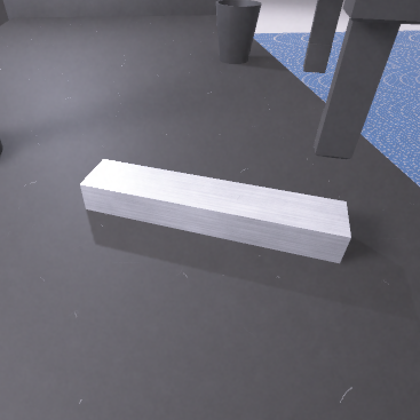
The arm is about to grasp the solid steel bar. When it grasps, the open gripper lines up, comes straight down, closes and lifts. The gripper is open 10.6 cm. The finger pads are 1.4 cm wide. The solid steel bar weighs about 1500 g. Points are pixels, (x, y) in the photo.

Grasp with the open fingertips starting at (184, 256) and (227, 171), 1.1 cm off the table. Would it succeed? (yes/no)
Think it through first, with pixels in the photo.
Way in: clear.
The fingers overlap it by 1.5 cm from their tips.
Width at the pads: 3.8 cm
Once gripped, the pads press on it about 5° from head-on.
Weight: about 1500 g
Center of mass: (208, 205), 0.1 cm horizontally from the middle of where it's gripped
The pads can hold that.
Answer: yes
